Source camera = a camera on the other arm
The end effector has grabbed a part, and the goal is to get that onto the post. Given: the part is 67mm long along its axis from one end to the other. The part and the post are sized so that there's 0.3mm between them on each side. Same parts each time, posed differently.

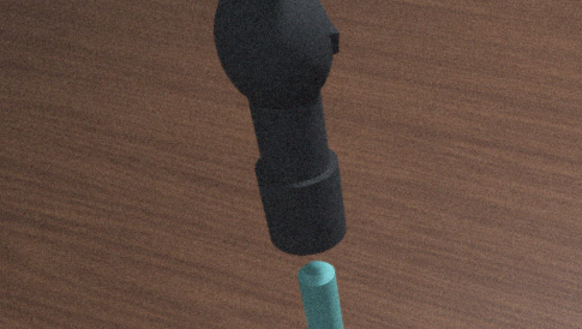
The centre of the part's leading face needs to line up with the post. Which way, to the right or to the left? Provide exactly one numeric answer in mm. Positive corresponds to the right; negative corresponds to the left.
0

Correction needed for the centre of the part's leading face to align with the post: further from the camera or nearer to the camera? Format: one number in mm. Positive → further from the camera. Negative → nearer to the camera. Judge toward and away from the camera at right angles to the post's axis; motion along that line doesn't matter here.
0

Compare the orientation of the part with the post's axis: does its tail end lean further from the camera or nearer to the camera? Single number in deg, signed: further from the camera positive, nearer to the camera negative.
0

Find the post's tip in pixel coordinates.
(315, 268)

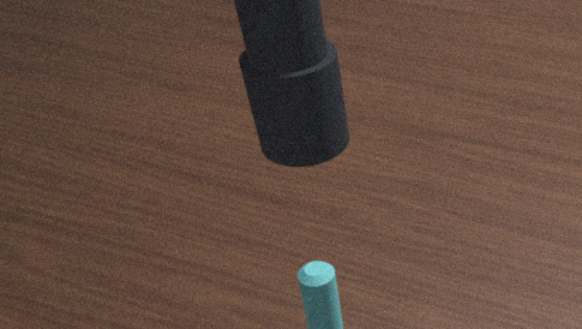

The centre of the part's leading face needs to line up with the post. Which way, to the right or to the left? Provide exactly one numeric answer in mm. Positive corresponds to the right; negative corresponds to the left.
-2

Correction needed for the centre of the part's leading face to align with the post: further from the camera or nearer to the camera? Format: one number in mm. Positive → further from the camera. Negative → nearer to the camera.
+4

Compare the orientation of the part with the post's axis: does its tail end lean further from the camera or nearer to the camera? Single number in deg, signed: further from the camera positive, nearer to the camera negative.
-1

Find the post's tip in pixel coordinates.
(315, 268)
